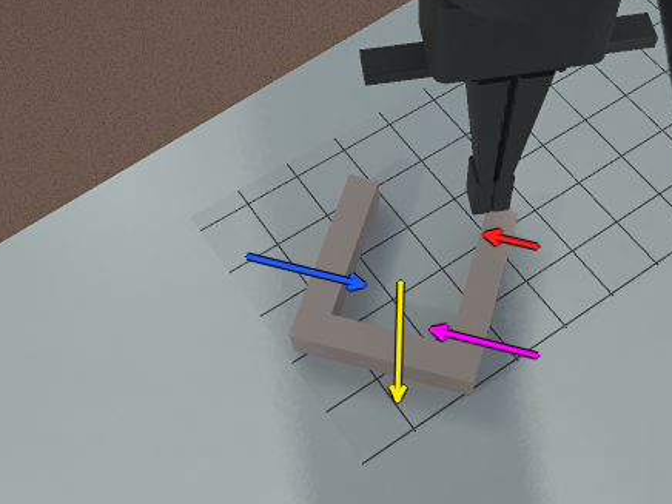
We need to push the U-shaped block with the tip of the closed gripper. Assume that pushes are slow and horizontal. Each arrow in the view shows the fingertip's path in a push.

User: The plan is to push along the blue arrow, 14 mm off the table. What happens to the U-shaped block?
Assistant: It slides along with almost no turn.
